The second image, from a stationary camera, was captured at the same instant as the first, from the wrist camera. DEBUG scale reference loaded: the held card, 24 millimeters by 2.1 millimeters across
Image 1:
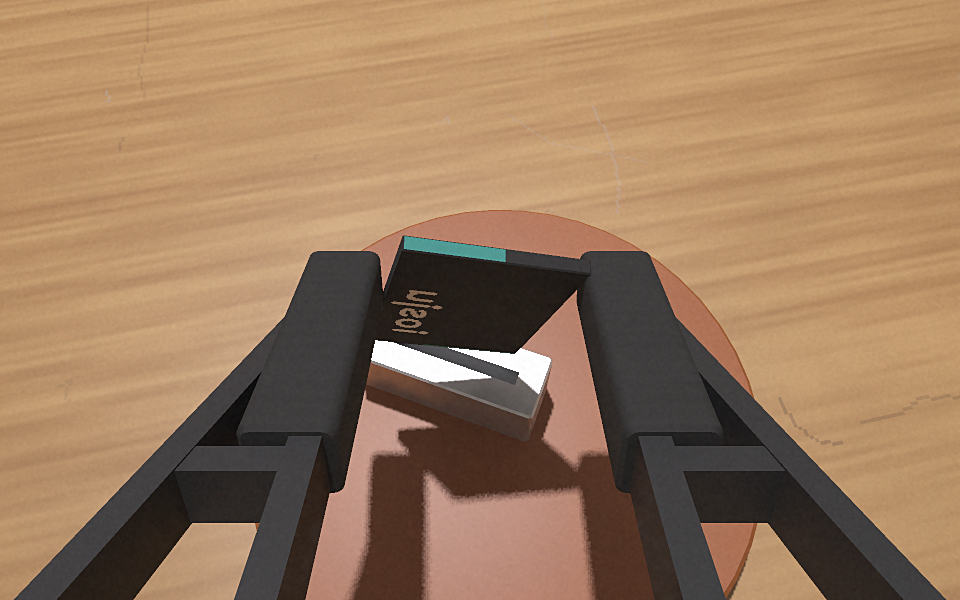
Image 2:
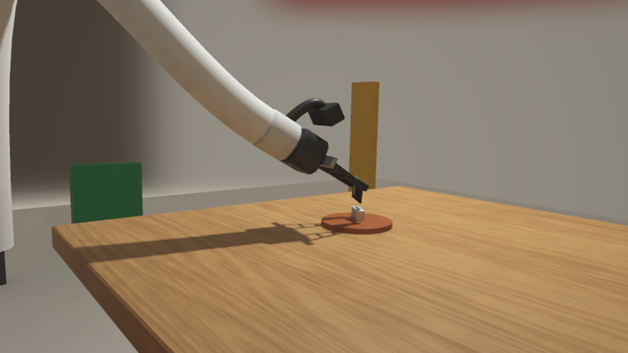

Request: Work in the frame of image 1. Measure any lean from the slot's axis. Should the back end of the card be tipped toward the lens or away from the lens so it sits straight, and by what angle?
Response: Away from the lens, 6°
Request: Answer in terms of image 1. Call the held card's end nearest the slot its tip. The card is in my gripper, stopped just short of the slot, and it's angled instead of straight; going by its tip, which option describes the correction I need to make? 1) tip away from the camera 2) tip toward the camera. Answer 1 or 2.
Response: 2
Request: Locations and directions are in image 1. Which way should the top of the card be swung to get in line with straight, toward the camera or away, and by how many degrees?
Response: Away from the camera, 6°
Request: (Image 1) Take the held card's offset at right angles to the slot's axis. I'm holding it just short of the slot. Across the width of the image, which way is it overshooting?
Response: To the left.
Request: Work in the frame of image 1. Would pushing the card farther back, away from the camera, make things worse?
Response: No
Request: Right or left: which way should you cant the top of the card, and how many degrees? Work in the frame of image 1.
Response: Left, 14 degrees
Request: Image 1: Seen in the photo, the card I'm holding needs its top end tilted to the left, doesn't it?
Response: Yes
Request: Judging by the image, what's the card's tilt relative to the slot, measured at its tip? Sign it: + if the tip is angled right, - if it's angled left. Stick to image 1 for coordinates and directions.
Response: -14°
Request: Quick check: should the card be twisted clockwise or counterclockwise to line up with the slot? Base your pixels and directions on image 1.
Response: clockwise
